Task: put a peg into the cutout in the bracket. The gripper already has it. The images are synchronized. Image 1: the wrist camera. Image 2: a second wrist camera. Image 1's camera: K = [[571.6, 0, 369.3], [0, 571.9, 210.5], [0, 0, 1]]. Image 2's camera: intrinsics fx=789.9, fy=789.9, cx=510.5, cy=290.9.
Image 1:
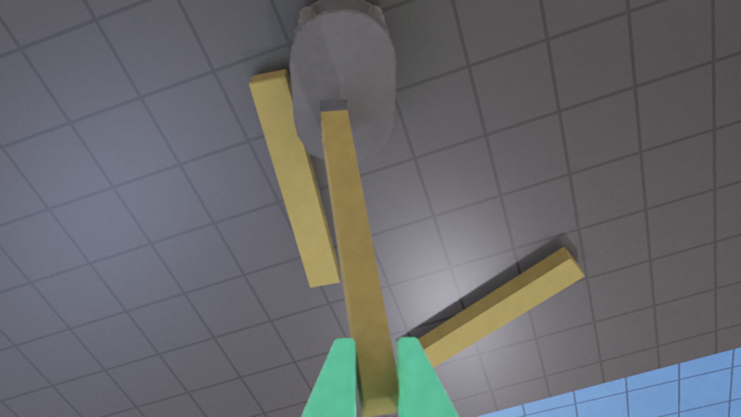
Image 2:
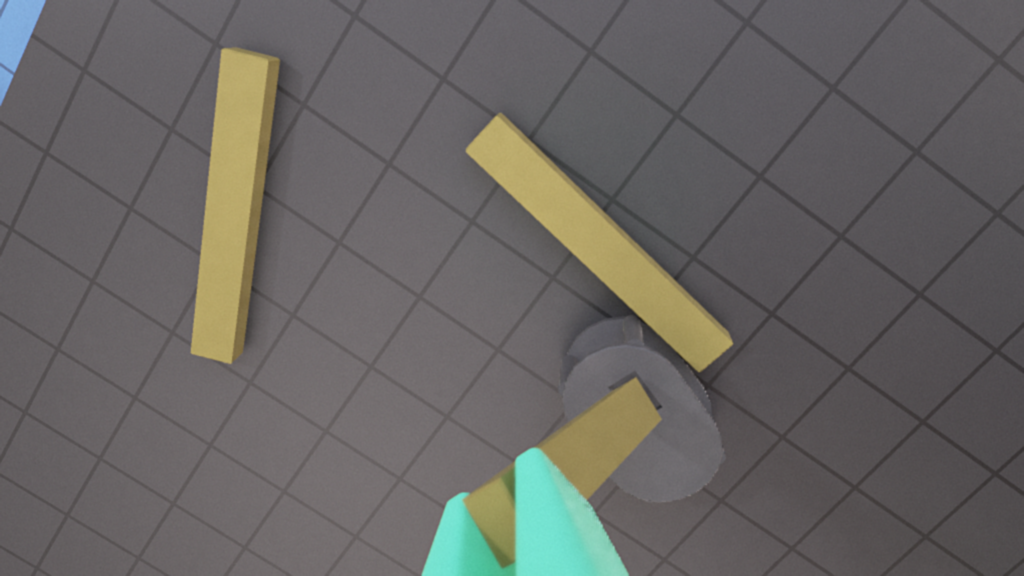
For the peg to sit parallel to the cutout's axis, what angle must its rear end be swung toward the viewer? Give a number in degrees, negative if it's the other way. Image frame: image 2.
-16.2
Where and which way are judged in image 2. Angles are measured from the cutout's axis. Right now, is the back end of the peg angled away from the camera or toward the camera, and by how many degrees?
Toward the camera, 16.2 degrees
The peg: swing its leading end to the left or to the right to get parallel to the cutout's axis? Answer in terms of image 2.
Left
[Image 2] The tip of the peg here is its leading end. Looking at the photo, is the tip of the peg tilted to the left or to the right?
To the right.
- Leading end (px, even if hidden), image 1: (334, 124)
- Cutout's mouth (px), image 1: (334, 118)
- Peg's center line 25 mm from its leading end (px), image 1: (344, 185)
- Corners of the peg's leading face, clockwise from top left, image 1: (322, 111), (345, 110), (345, 136), (323, 138)
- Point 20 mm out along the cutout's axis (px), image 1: (334, 145)
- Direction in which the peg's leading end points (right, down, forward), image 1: [-0.15, -0.79, 0.59]
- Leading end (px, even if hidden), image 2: (636, 405)
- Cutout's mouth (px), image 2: (635, 397)
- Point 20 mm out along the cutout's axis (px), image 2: (639, 434)
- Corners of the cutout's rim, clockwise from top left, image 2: (607, 387), (635, 370), (662, 407), (635, 423)
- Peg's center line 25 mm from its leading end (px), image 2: (610, 427)
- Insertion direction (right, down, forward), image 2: [0.10, -0.32, 0.94]
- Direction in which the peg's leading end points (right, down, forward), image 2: [0.39, -0.08, 0.92]
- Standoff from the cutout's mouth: 0.0046 m
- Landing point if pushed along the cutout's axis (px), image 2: (635, 397)
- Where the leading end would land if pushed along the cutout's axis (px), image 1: (334, 118)
